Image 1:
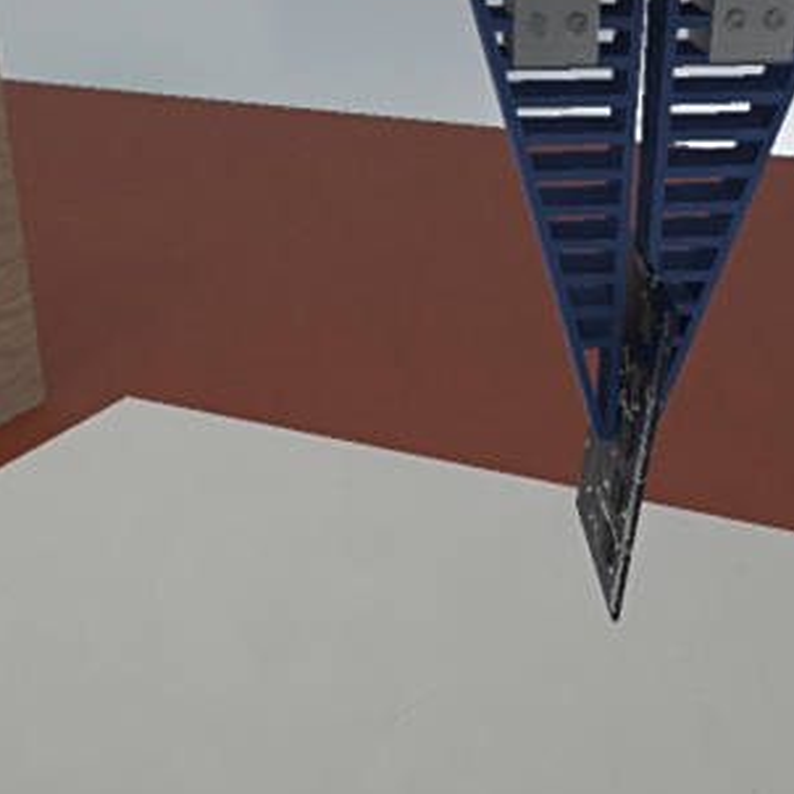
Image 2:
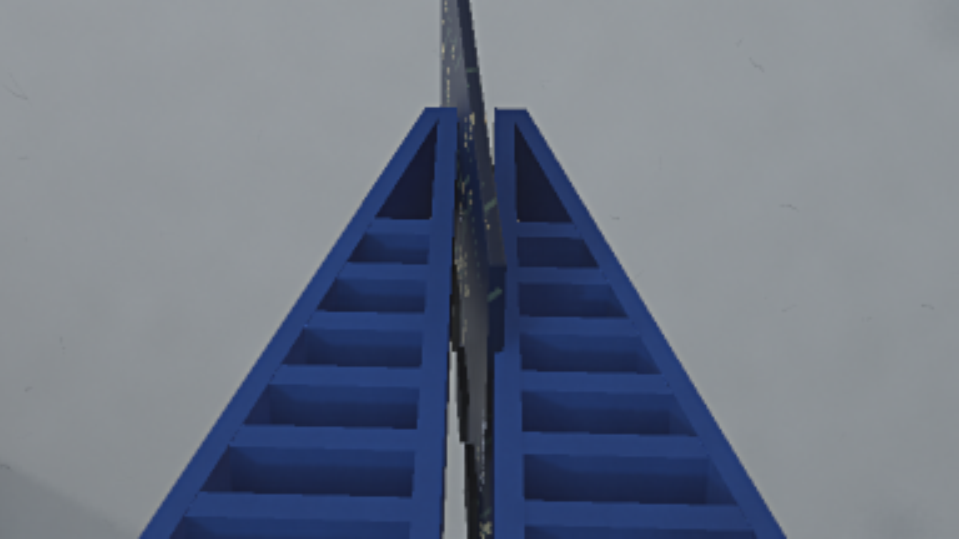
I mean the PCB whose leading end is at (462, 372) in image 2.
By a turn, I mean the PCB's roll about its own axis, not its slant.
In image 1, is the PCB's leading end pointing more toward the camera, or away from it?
Toward

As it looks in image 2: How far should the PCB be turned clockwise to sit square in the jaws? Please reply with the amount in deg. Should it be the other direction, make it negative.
5

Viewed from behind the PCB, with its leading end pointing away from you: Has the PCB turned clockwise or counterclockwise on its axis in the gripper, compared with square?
Counterclockwise

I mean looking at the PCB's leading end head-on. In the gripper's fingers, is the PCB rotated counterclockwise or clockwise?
Clockwise

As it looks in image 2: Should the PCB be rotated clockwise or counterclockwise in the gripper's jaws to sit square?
Clockwise
